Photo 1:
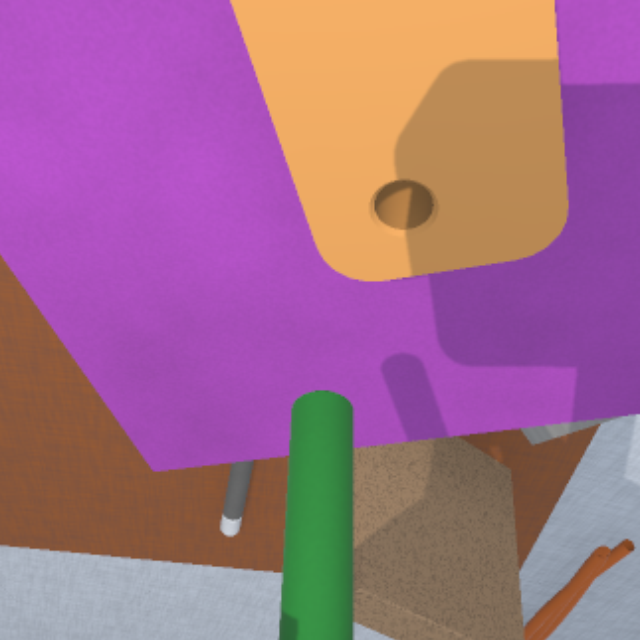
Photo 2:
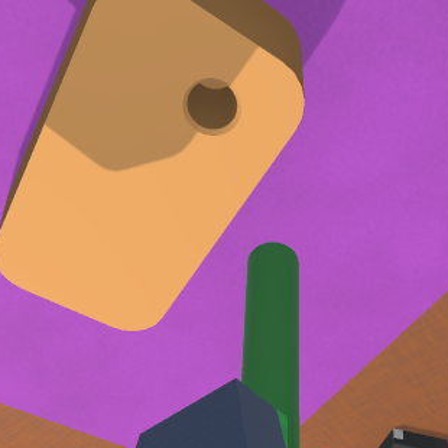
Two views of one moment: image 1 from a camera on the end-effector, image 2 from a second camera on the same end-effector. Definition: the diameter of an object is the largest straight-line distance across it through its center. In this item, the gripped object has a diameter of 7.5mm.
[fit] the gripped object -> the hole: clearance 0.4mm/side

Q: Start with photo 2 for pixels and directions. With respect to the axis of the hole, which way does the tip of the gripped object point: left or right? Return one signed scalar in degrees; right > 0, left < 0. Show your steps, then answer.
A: Tip at (273, 260)
20 mm back along its center line: (270, 359)
If it were straight, that would be at (274, 363)
The difference has a component of 4.0 px left
At about 7.61 px/mm, that's 4.0 / 7.61 = 0.5 mm
Its rear end leans asin(0.5 / 20) = 1° that way, so its tip points right
So: 1

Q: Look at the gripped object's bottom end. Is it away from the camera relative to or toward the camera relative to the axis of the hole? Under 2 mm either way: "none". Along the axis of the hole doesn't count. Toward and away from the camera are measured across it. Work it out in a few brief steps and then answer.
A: Photo 2: tip at (273, 260), hole at (212, 107)
Photo 1: tip at (322, 405), hole at (403, 208)
Let g be the gap along the axis, d the offset away from photo 2's camera, and s the offset to the right in photo 2
s ≈ 9.8 mm
In photo 2 it looks 18.6 mm out along the axis: 0.51 g + 0.86 d - 0.06 s = 18.6
In photo 1 it looks 22.9 mm out along the axis: 0.61 g - 0.59 d + 0.53 s = 22.9
Solving: g = 32.2 mm, d = 3.2 mm
So: Away

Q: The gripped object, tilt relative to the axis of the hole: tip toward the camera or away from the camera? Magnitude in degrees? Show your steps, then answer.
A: If it were straight, the gripped object would be seen about 40° from end-on
It's seen about 38° from end-on
Its rear end leans 40 - 38 = 2° toward the camera, so its tip points away from the camera
So: Away, 2°
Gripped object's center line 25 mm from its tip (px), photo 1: (317, 590)
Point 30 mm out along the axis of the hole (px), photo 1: (402, 368)
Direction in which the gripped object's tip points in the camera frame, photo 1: [-0.01, -0.80, 0.61]
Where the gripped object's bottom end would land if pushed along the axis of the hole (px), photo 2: (271, 129)
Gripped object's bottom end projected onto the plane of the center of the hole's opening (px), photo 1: (336, 233)

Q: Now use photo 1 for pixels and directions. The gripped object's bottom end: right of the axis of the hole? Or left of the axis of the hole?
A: Left

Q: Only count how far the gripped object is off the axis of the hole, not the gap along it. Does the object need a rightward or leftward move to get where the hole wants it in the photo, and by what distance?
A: Rightward, 9.2 mm
